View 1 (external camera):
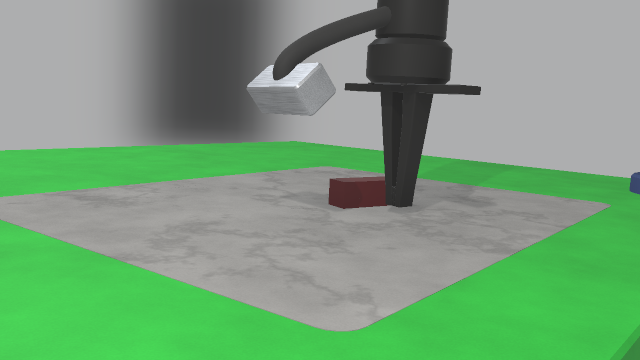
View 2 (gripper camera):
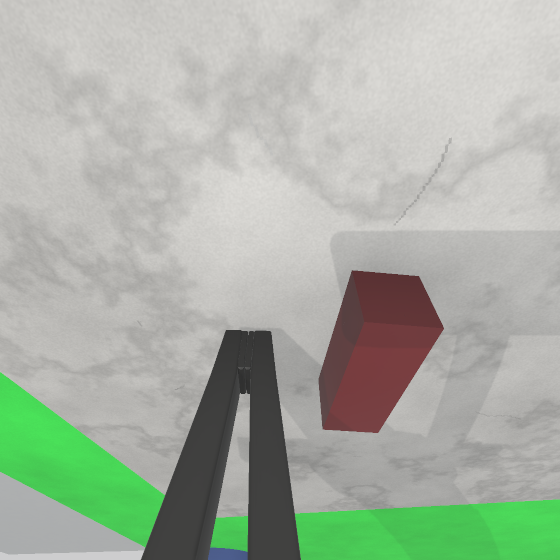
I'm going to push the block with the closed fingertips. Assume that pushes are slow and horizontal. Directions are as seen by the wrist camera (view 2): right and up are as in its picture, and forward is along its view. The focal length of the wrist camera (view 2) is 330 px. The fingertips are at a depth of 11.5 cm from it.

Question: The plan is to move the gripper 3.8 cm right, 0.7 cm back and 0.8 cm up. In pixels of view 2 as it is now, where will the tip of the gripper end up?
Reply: (362, 324)

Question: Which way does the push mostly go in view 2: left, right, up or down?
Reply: right

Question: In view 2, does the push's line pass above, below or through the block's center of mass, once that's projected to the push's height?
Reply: Above it

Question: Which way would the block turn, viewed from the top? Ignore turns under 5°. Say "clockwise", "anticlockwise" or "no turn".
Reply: clockwise
